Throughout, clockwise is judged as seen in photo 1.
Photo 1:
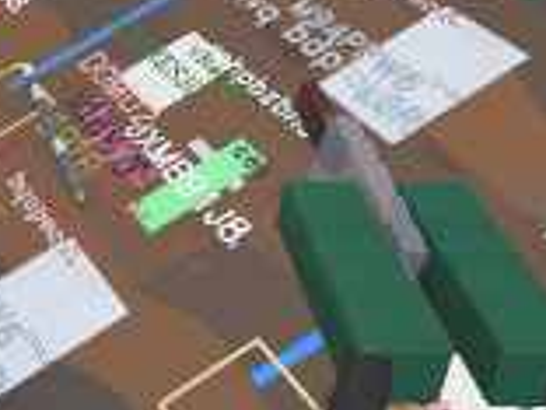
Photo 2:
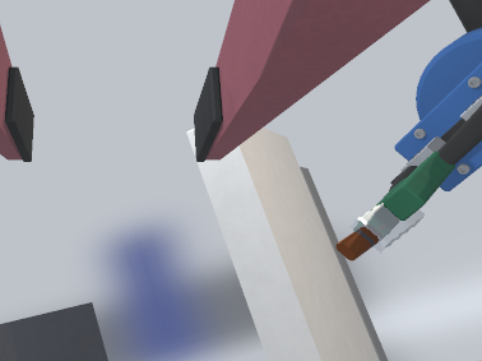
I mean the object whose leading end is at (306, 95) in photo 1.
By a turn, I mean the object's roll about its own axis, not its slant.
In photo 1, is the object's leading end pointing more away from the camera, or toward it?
Away
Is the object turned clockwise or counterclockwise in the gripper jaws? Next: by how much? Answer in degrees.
9 deg clockwise
